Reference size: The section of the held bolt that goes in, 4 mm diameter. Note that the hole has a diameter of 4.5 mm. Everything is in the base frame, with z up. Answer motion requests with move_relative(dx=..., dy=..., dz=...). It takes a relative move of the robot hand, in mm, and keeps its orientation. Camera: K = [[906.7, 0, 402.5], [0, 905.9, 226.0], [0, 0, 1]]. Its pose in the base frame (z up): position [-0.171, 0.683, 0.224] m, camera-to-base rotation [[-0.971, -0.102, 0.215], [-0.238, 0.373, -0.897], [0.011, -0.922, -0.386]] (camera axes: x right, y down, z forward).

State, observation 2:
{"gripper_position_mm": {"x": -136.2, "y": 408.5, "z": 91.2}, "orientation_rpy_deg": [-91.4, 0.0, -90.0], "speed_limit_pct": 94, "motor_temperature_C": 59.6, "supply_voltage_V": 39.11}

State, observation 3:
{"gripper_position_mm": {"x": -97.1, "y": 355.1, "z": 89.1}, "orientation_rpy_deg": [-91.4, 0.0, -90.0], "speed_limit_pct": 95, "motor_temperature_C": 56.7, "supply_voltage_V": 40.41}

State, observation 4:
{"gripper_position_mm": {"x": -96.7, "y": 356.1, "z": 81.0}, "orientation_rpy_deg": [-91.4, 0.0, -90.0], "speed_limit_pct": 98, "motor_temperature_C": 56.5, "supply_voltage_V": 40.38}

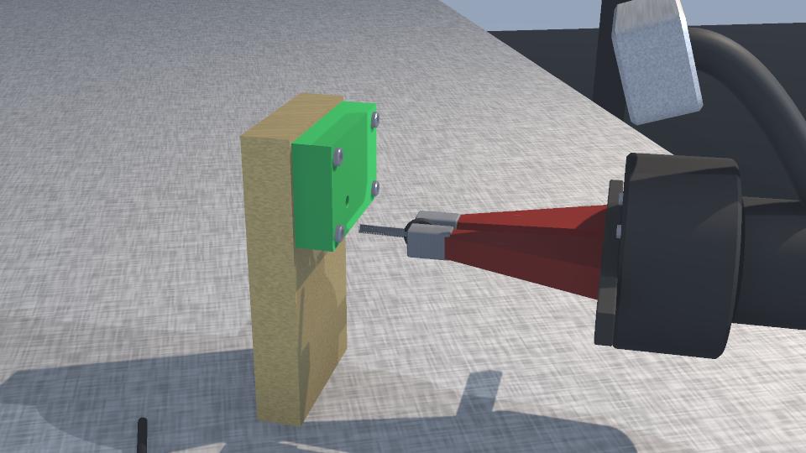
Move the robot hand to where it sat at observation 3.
move_relative(dx=-0.4, dy=-1.0, dz=8.1)
